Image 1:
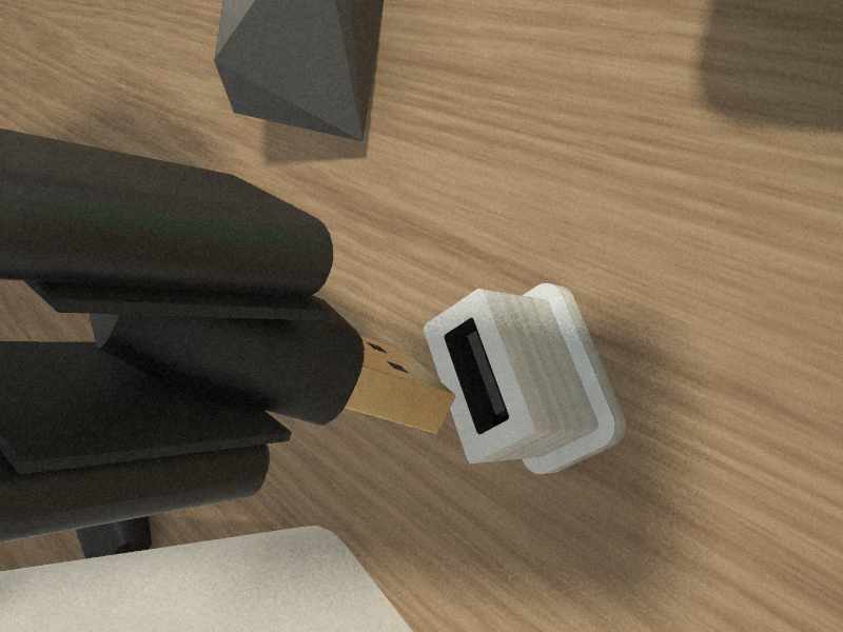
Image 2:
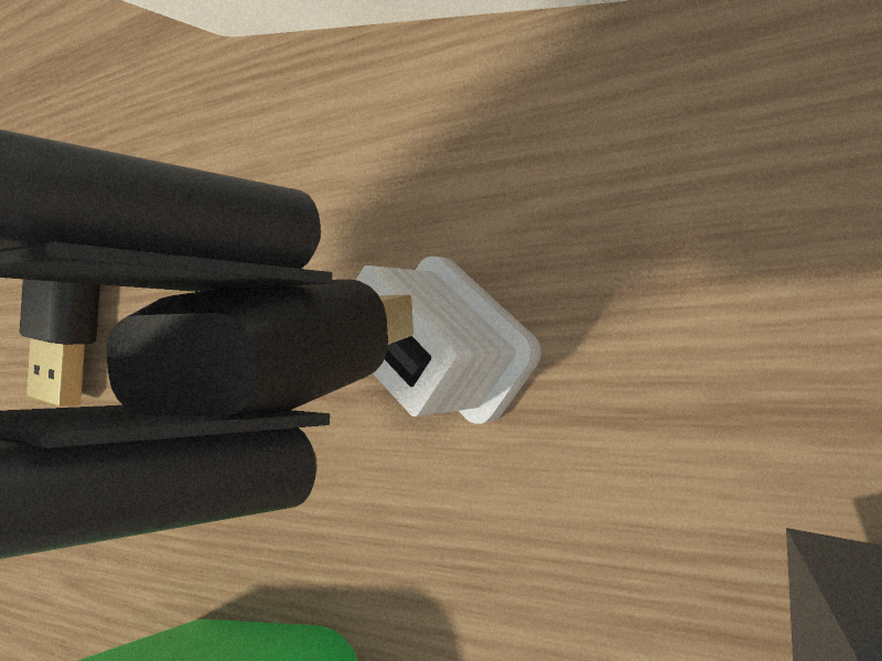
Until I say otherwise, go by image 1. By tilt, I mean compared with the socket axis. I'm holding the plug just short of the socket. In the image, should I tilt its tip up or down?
Up
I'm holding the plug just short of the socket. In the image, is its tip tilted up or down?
Down
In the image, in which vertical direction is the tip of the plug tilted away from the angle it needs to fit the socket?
Down
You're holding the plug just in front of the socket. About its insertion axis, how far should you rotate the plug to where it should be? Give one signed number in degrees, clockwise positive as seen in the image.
+39°
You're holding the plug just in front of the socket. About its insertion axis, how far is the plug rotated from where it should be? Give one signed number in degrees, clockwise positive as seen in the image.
-39°
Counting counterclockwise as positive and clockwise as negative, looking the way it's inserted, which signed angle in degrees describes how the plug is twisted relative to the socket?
39°
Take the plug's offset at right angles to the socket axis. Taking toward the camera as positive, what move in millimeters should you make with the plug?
2 mm
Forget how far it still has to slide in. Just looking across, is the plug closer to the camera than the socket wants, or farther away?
farther away
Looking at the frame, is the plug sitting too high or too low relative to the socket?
Too low
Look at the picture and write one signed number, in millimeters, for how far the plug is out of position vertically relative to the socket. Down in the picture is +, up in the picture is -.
+2 mm
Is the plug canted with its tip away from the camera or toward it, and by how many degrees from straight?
Tip toward the camera, 13°
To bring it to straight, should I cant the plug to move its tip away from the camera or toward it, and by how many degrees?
Tip away from the camera, 13°
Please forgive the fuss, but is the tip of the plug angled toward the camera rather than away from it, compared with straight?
Yes
